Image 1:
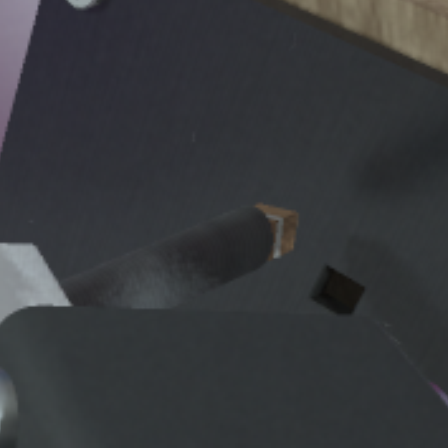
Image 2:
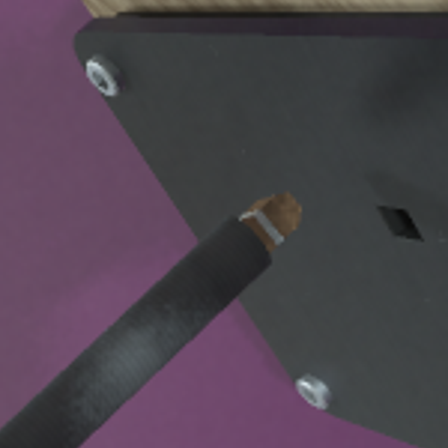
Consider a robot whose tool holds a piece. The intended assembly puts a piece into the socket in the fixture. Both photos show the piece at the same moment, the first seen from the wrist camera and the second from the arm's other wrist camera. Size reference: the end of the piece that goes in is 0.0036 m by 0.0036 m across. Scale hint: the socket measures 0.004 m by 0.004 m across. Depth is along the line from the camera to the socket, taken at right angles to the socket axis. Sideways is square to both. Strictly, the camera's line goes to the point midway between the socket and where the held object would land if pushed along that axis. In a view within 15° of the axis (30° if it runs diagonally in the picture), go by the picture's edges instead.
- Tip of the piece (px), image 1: [286, 221]
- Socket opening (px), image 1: [335, 293]
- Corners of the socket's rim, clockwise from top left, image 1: [325, 266], [363, 288], [346, 321], [309, 299]
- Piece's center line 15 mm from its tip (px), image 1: [181, 267]
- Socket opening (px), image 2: [400, 224]
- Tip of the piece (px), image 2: [290, 201]
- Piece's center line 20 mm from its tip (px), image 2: [139, 343]
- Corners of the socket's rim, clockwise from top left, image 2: [376, 206], [405, 211], [424, 243], [395, 237]
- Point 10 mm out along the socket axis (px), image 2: [328, 297]
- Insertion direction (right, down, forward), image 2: [0.70, -0.70, 0.13]
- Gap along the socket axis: 6.0 mm
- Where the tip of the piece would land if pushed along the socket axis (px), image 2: [333, 158]
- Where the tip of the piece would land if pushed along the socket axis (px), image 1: [326, 203]
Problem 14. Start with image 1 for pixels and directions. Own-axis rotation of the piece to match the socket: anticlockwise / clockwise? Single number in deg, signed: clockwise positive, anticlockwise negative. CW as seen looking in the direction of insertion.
17
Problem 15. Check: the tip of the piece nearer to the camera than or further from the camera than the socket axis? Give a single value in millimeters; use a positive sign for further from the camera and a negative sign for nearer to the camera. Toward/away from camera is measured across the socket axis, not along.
-4.0
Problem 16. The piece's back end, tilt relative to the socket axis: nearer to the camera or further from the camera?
Nearer
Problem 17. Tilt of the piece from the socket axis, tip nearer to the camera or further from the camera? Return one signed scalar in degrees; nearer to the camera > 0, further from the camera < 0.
-2
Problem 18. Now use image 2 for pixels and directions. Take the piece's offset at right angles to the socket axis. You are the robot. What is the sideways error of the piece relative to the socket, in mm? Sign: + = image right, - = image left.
-8.8 mm
